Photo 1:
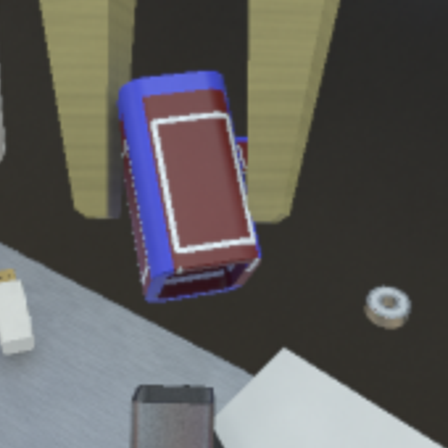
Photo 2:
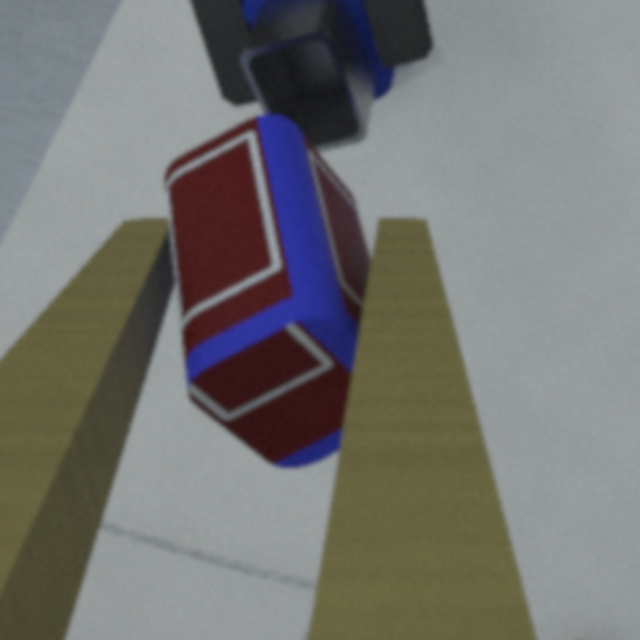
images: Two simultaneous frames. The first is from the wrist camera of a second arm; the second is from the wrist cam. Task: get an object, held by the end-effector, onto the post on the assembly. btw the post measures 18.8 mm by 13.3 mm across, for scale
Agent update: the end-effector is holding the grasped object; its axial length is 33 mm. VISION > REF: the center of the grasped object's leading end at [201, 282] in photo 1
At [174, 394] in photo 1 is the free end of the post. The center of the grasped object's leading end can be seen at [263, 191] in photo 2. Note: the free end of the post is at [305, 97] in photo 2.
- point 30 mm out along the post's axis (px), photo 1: [180, 213]
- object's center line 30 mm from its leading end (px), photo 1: [170, 120]
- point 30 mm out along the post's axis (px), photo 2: [270, 224]
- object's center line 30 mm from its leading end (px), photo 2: [299, 373]
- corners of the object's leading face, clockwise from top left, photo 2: [149, 170], [277, 101], [366, 209], [250, 270]
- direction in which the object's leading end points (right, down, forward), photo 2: [-0.28, -0.64, 0.71]
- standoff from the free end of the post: 18.6 mm
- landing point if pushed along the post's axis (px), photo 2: [285, 116]
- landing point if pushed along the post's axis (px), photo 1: [197, 392]
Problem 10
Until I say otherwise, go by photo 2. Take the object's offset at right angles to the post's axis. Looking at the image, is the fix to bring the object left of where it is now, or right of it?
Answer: The fix is to bring it right.
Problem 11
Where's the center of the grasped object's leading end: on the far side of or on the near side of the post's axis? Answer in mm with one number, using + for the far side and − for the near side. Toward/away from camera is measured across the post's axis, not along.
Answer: 4.0
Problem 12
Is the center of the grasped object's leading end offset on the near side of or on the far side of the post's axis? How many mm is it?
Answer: far side, 4.0 mm
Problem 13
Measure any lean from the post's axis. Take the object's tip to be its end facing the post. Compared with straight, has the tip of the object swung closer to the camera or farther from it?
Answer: closer
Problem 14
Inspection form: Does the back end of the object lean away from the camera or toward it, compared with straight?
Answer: The back end leans 4.3° away from the camera.
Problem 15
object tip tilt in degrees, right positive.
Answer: -18.3
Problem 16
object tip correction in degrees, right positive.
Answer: 18.3
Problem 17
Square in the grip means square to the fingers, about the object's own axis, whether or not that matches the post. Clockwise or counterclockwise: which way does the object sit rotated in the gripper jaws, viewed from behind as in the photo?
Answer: Counterclockwise
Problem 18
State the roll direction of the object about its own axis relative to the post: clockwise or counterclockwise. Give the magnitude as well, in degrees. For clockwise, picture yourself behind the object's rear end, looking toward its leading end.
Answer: counterclockwise, 8.7°
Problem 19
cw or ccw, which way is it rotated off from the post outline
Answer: ccw
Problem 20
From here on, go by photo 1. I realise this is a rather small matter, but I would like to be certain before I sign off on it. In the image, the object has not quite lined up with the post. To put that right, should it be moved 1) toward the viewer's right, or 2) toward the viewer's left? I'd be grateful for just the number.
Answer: 2
